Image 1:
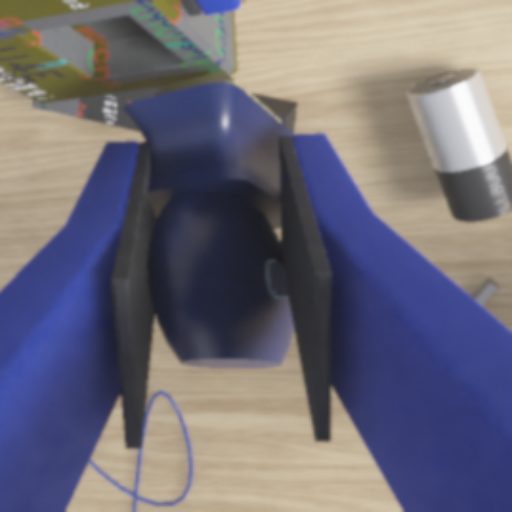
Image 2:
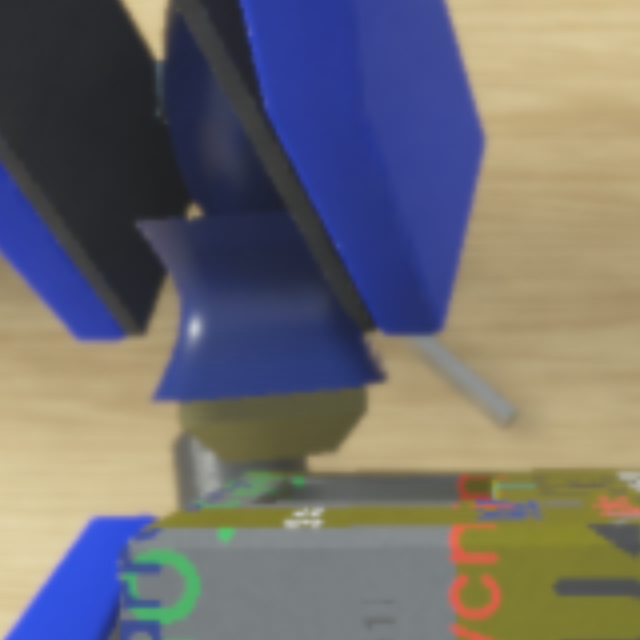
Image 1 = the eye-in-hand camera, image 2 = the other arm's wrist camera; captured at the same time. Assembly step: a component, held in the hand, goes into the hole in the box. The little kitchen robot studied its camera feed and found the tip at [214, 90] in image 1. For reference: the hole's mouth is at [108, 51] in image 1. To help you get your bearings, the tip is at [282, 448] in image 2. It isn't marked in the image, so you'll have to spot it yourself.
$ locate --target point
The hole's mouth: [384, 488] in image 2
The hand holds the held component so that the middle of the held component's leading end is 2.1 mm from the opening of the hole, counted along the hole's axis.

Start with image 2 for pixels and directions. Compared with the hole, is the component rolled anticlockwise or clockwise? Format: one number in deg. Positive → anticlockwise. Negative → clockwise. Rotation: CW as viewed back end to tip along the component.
5

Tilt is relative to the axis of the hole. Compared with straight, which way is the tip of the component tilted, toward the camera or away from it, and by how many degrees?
Away from the camera, 4°

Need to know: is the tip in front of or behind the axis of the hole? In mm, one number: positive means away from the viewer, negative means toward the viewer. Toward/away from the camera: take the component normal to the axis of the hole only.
20.4

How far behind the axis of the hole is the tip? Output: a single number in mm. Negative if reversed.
20.4

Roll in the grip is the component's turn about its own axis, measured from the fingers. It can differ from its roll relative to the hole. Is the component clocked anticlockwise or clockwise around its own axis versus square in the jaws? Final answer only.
anticlockwise

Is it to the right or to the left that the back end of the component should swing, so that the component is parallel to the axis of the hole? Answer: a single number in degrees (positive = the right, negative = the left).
4

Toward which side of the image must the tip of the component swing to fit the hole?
Left
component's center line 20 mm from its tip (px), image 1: [222, 206]
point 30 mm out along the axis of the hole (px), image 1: [107, 253]
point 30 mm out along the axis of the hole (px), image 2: [378, 101]
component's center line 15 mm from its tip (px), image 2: [268, 281]
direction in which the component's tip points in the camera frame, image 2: [0.08, 1.00, 0.06]
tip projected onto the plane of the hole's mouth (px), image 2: [282, 471]
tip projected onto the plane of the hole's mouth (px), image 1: [213, 78]

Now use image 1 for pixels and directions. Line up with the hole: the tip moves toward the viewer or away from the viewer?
toward

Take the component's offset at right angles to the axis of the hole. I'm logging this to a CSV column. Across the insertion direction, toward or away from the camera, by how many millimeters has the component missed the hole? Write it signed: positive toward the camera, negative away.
-14.2

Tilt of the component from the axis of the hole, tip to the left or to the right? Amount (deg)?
left, 1 degree

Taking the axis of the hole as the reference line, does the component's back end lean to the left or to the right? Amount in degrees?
right, 1 degree
